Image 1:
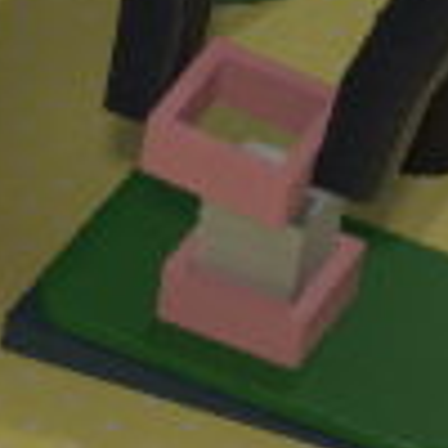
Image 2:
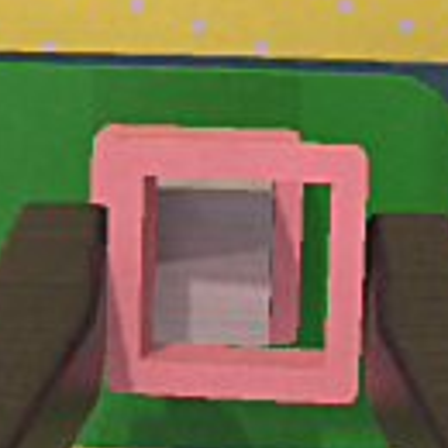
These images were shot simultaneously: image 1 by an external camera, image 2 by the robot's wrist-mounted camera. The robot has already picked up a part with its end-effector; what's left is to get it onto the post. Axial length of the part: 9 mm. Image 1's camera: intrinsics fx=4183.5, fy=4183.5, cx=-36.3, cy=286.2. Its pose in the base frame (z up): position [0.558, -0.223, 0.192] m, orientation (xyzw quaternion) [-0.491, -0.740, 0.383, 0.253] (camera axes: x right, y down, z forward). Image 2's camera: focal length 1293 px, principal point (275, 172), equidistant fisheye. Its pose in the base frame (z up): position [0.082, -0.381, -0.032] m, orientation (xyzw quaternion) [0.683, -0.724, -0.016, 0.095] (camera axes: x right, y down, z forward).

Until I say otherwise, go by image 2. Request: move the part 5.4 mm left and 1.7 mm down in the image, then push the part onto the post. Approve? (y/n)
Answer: No. Tilt the part's tail end 4° right and 5° down in the image, pivoting on its leading end. Then make that move, and guide it straight on.
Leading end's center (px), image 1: (242, 155)
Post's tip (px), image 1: (275, 183)
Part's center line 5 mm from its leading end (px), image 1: (247, 131)
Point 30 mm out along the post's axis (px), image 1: (300, 21)
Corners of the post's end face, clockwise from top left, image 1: (248, 138), (347, 174), (303, 229), (202, 192)
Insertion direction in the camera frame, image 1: [-0.08, 0.79, 0.61]
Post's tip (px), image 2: (190, 267)
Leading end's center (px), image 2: (241, 260)
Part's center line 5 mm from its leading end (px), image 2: (237, 266)
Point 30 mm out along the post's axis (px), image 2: (176, 347)
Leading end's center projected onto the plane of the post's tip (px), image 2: (241, 251)
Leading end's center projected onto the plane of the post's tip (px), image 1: (239, 178)
